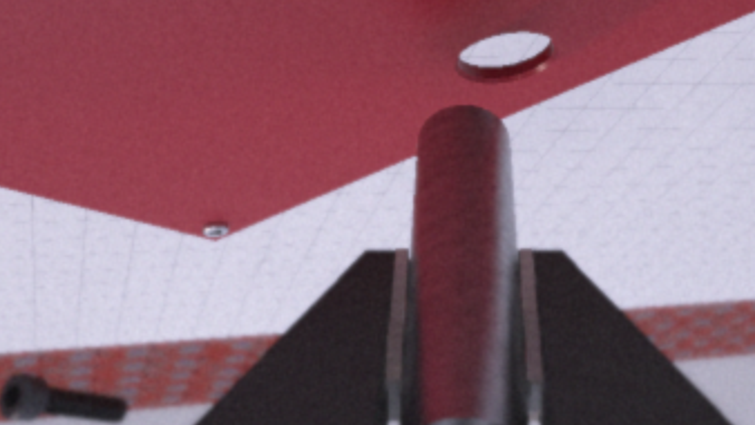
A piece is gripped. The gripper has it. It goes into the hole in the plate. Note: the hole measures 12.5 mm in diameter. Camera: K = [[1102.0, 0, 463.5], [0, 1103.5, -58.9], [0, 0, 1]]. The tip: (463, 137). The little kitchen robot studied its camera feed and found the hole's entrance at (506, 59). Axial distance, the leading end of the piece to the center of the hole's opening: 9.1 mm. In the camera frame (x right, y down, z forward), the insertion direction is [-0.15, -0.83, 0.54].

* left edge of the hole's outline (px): (459, 67)
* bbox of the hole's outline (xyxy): [458, 34, 554, 81]
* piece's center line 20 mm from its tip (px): (463, 242)
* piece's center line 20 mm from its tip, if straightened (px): (489, 297)
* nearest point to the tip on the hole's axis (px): (519, 123)
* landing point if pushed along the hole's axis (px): (453, 72)

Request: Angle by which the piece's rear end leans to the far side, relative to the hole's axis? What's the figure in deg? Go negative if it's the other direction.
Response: -33

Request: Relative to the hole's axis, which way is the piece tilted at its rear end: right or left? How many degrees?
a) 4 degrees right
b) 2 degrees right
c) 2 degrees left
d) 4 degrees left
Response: d

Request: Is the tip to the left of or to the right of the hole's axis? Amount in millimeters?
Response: 7 mm left

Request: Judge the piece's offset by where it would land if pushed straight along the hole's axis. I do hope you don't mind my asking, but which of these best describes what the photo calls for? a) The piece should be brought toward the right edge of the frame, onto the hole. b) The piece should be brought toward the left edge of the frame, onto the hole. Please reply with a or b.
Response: a
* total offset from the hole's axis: 7 mm
